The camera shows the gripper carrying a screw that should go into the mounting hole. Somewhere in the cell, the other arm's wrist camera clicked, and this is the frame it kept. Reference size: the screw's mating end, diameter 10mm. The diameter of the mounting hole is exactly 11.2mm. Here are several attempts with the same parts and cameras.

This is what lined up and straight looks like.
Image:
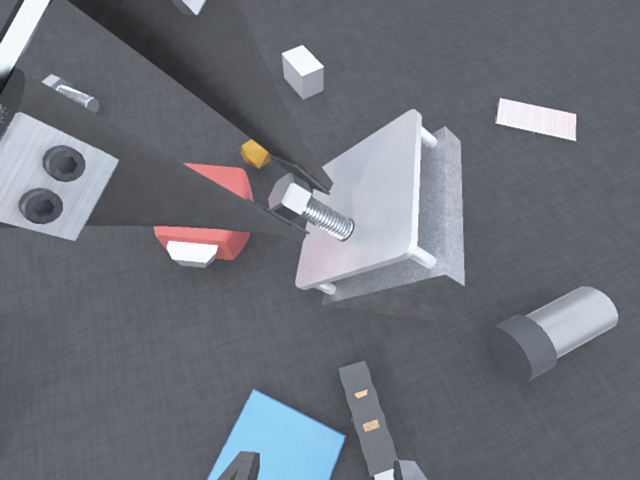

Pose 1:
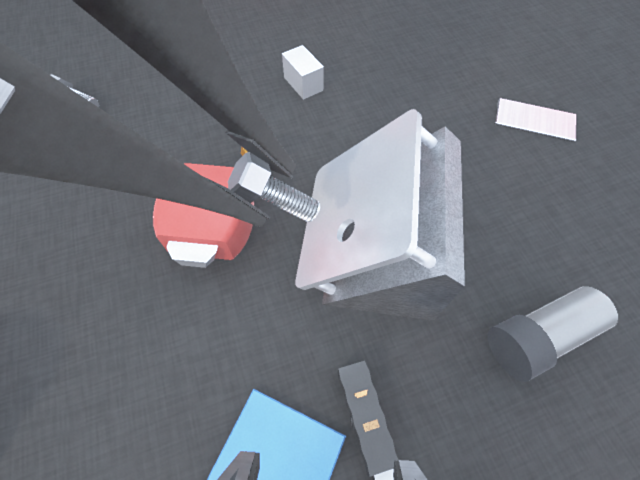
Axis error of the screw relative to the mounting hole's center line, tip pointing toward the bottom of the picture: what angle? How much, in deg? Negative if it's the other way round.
-2.5
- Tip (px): (313, 211)
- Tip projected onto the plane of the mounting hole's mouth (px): (343, 229)
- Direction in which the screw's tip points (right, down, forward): [0.78, 0.37, 0.51]

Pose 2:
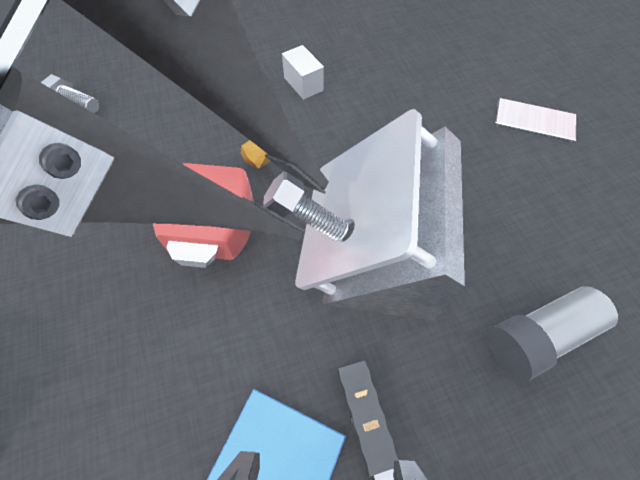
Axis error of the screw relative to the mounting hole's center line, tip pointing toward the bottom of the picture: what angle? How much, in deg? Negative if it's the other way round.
2.6
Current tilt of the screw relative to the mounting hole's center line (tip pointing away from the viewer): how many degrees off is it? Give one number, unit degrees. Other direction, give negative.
-6.9
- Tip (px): (341, 232)
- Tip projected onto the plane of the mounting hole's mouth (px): (343, 233)
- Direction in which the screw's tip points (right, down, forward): [0.78, 0.48, 0.41]

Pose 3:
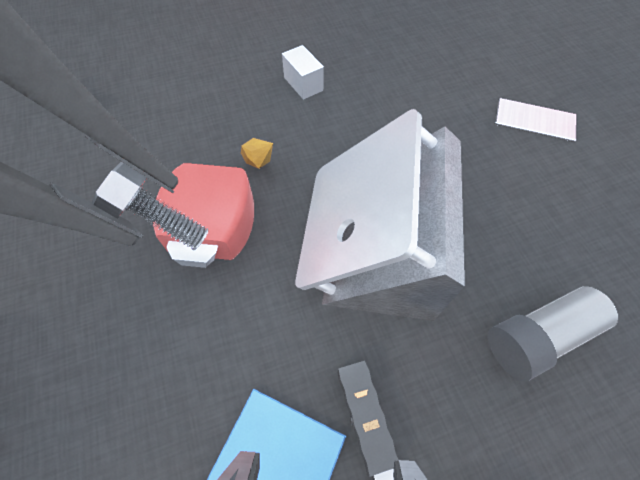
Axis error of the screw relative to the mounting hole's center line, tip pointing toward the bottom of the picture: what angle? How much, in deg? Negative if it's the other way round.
6.9
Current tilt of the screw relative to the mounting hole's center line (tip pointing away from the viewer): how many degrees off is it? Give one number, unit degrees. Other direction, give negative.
-7.1
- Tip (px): (201, 239)
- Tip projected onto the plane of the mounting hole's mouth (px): (314, 290)
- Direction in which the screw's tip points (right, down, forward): [0.75, 0.53, 0.39]

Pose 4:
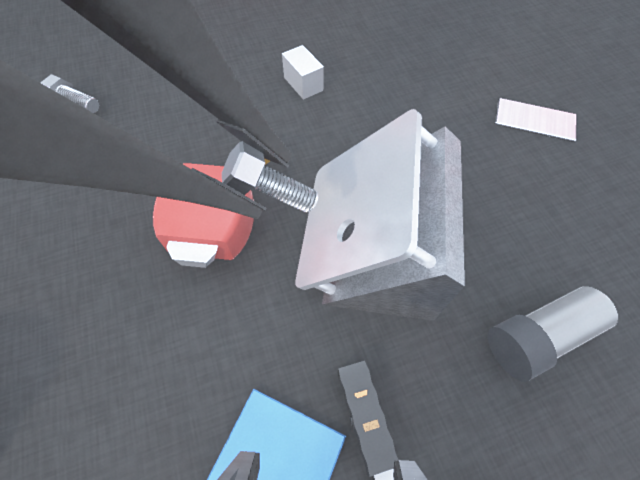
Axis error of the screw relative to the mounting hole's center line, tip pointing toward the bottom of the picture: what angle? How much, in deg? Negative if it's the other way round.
-4.7
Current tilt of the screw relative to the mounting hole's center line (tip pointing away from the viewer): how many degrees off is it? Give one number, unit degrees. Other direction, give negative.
-0.4
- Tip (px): (311, 201)
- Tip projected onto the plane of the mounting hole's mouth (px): (350, 225)
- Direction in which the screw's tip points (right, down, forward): [0.80, 0.34, 0.50]

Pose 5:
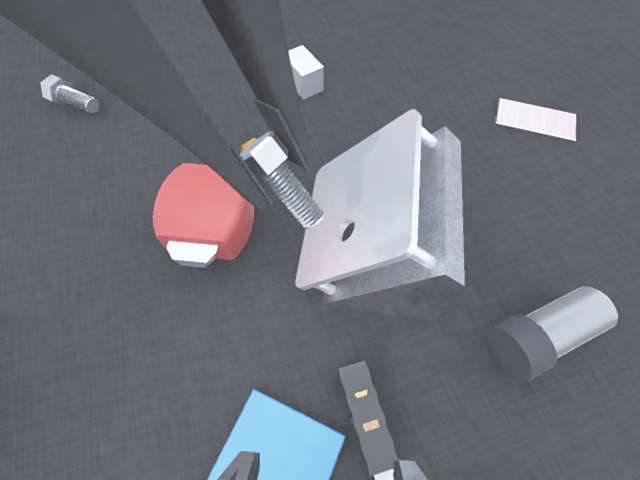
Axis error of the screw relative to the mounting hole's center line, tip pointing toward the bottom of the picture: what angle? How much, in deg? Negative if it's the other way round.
19.7
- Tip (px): (314, 220)
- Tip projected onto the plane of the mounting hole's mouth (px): (355, 243)
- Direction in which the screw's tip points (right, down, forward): [0.58, 0.70, 0.41]

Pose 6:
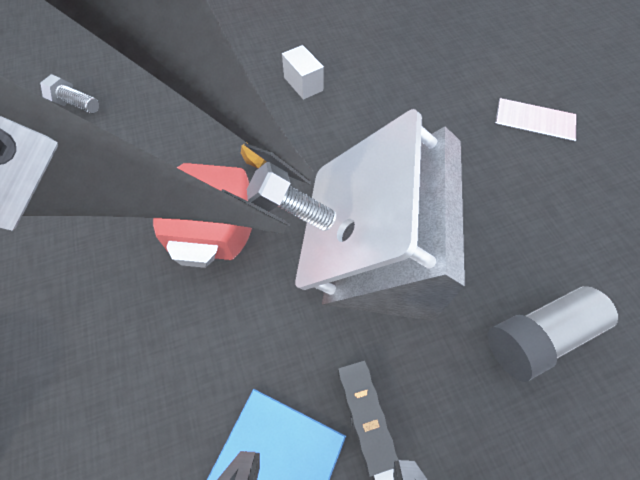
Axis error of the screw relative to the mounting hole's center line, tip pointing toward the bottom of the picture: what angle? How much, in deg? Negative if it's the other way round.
-1.2
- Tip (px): (328, 220)
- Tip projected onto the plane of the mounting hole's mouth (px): (345, 230)
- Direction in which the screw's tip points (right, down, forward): [0.77, 0.39, 0.51]

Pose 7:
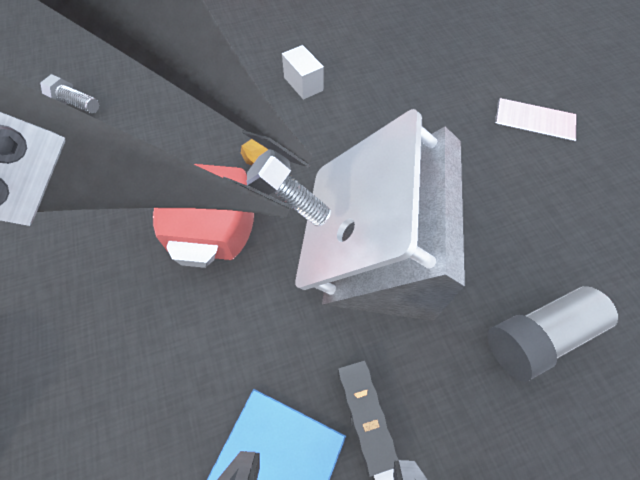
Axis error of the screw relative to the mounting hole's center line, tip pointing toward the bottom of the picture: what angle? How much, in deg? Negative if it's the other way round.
8.0
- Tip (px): (323, 217)
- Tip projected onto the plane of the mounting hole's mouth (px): (342, 228)
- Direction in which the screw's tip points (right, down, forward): [0.69, 0.53, 0.49]
